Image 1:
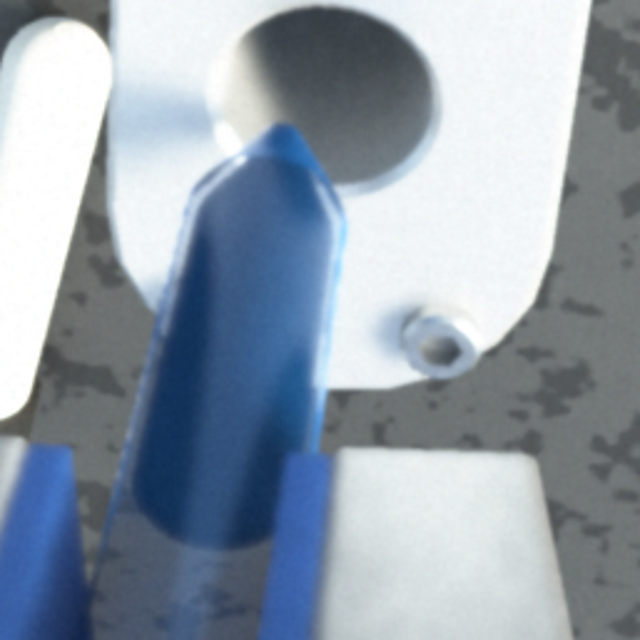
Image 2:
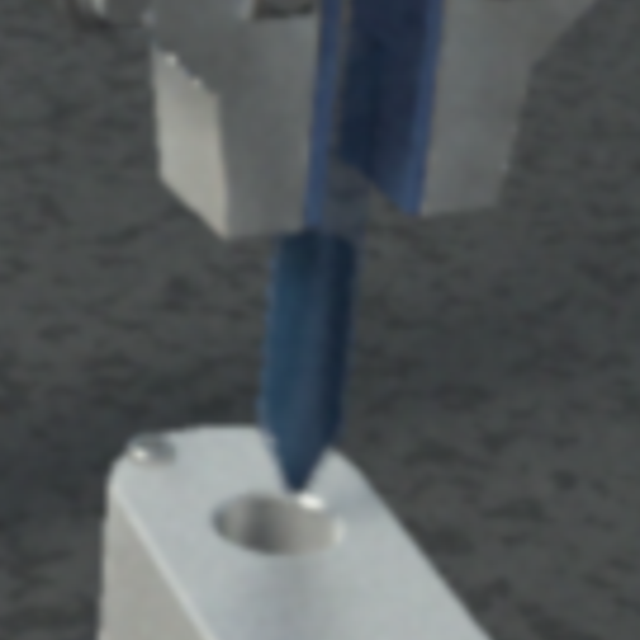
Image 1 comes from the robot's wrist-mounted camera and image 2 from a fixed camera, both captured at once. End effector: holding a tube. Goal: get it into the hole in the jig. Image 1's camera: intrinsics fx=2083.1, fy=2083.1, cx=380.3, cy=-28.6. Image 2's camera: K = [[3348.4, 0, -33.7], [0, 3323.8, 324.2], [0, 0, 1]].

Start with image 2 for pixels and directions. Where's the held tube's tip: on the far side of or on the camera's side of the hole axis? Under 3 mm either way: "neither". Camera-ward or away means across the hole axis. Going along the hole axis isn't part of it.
neither
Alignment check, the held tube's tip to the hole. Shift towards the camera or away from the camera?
towards
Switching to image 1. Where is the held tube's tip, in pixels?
x=281, y=138
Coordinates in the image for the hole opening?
x=324, y=103
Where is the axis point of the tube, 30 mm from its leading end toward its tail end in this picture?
x=200, y=559
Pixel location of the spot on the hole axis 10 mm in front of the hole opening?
x=306, y=215
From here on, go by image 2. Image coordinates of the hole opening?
x=277, y=523
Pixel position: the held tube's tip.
x=295, y=497
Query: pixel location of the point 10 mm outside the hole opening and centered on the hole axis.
x=285, y=429
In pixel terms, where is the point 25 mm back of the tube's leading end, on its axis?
x=317, y=257
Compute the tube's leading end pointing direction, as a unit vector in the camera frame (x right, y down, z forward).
[-0.04, 0.90, 0.43]
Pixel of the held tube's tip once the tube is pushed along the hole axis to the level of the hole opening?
x=293, y=515
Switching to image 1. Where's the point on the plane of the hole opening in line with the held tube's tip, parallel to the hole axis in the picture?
x=285, y=118
